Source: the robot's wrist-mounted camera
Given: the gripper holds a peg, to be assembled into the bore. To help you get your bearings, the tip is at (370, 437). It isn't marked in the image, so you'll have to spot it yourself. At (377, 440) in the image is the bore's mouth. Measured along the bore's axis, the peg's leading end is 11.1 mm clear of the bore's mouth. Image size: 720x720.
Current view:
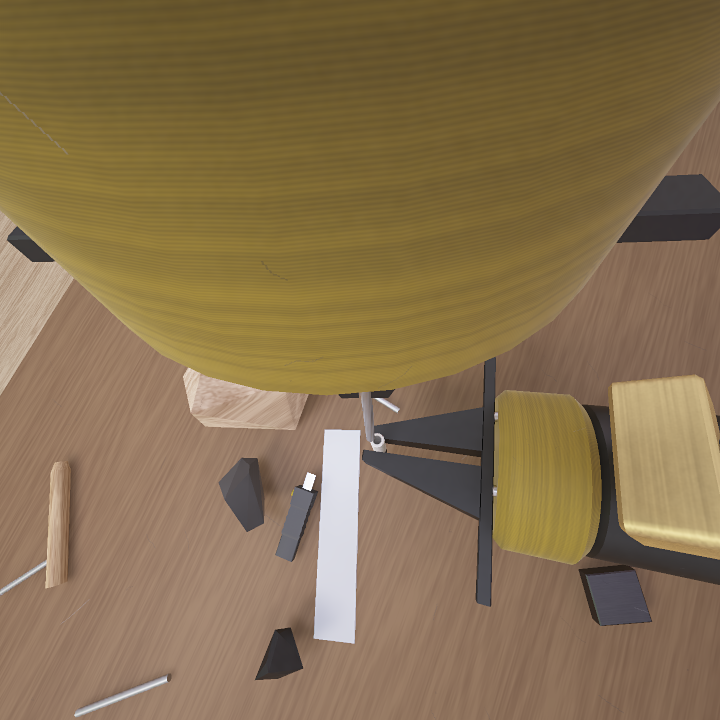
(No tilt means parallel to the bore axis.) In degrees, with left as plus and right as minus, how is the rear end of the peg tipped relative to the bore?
-5°
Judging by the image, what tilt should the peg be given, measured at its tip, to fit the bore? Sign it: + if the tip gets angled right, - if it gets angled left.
5°
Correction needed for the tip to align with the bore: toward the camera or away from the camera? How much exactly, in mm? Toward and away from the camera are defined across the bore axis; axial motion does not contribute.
away, 1 mm
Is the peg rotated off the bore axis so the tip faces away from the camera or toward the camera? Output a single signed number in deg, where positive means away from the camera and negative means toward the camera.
-1
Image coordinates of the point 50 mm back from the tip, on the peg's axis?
(366, 394)
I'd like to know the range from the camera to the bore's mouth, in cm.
18.1 cm
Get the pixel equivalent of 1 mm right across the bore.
1.9
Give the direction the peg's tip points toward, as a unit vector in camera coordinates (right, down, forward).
[0.06, 0.52, 0.85]
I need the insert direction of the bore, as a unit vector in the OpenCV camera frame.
[0.13, 0.48, 0.87]
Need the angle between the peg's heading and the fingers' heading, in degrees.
0°
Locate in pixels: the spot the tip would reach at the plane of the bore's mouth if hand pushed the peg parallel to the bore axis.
(372, 443)
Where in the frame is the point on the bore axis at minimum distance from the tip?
(375, 434)
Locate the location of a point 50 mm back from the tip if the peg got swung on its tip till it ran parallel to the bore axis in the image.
(356, 400)
